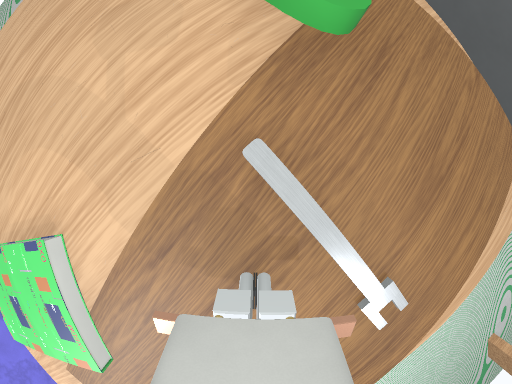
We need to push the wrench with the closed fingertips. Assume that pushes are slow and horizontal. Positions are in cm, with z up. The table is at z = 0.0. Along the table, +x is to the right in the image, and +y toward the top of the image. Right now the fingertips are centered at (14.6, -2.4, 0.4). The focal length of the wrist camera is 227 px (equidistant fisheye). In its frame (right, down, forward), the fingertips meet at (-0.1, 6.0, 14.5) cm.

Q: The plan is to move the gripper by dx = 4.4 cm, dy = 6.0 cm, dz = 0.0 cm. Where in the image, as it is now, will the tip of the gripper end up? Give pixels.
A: (324, 193)

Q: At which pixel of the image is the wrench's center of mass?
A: (344, 254)

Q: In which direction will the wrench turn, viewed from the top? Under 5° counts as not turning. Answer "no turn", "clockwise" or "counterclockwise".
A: clockwise
